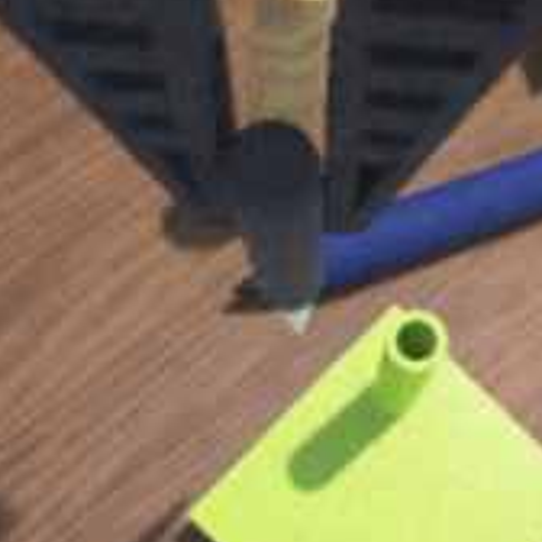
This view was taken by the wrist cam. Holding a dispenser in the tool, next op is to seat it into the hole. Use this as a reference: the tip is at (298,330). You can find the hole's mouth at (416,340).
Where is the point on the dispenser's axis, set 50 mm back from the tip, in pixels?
(289,273)
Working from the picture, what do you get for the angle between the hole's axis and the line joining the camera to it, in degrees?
17 deg
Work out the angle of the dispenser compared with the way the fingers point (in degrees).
15 deg
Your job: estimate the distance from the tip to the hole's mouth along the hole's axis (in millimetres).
2.5 mm
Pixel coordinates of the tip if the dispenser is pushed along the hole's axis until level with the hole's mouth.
(299,333)
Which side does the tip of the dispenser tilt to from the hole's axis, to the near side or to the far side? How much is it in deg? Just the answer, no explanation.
Far side, 8 deg
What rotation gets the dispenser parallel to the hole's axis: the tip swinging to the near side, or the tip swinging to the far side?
Near side
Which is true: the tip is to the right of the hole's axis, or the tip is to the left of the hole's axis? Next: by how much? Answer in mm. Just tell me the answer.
Left, 24.4 mm
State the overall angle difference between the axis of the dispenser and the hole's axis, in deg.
8 deg
